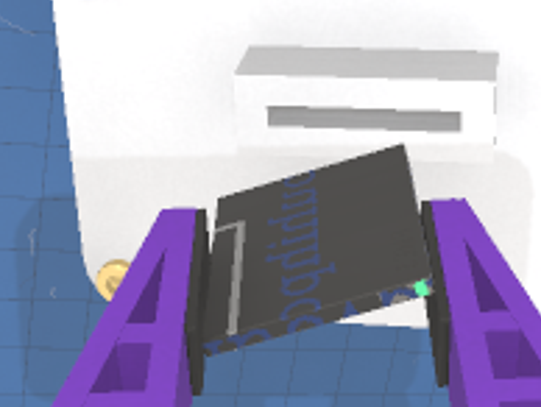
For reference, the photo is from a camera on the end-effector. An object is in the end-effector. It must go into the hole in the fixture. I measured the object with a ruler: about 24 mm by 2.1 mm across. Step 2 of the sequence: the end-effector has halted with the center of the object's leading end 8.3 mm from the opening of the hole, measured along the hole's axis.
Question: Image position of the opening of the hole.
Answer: [363, 118]

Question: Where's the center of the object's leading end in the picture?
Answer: [312, 177]

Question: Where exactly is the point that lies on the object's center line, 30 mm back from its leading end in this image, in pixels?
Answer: [317, 307]

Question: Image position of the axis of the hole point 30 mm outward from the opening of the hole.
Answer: [330, 234]

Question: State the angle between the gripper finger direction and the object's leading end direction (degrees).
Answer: 9 degrees

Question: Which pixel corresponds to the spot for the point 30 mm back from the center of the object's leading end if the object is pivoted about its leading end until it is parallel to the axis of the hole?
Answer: [268, 310]

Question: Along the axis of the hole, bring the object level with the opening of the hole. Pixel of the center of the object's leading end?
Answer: [322, 148]

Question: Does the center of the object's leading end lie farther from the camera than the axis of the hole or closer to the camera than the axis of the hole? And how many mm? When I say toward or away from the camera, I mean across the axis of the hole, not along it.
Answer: farther, 5.7 mm

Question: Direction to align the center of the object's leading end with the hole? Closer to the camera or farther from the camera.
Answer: closer

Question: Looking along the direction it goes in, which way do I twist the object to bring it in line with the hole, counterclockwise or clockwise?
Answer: Twist it 16° clockwise.

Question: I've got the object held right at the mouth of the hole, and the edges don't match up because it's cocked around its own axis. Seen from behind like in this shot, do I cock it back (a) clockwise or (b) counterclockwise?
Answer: a

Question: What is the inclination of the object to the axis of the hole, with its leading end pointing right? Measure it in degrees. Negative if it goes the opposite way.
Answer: -9

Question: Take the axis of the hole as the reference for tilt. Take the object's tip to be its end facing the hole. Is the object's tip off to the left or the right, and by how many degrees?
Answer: The left, 9°

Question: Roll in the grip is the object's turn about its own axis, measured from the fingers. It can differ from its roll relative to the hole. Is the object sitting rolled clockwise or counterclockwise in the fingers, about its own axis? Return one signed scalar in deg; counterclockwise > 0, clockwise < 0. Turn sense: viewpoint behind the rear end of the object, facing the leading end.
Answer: 16

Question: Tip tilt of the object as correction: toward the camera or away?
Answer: As correction, the tip should be tilted 4° toward the camera.

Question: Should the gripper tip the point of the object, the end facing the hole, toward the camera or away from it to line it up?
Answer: Toward the camera

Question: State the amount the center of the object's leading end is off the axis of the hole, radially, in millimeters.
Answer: 6.9 mm
